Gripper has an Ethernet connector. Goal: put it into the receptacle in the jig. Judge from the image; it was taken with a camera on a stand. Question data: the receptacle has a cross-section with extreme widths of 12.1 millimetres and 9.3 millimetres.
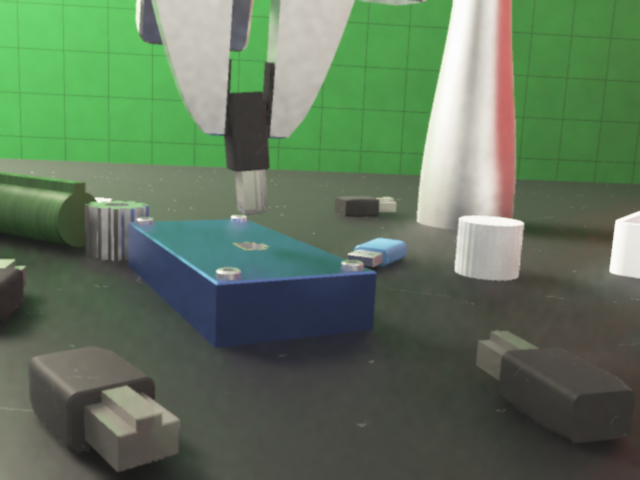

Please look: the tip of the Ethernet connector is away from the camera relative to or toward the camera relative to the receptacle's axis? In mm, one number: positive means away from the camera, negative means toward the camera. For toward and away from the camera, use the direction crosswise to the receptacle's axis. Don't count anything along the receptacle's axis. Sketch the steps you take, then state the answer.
Leading end at (250, 212), receptacle at (249, 246)
Gap along the axis ≈ 12.1 mm
Pushed straight in, it lands at (249, 246)
Its miss has a component of 0.1 px toward the camera
Scale that way ≈ 0.53 px/mm
Offset = 0.1 / 0.53 = 0.2 mm
Answer: -0.2

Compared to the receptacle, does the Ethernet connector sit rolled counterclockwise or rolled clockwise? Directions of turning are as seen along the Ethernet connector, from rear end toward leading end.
Clockwise

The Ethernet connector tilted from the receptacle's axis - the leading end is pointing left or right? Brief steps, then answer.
Leading end at (250, 212)
30 mm back along its center line: (244, 124)
If it were straight, that would be at (253, 124)
The difference has a component of 8.7 px left
At about 2.97 px/mm, that's 8.7 / 2.97 = 2.9 mm
Its rear end leans asin(2.9 / 30) = 6° that way, so its leading end points right
Answer: Right

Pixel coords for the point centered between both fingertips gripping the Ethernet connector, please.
(244, 135)

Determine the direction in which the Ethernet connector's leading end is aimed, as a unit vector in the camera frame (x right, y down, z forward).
[0.05, 0.98, 0.20]
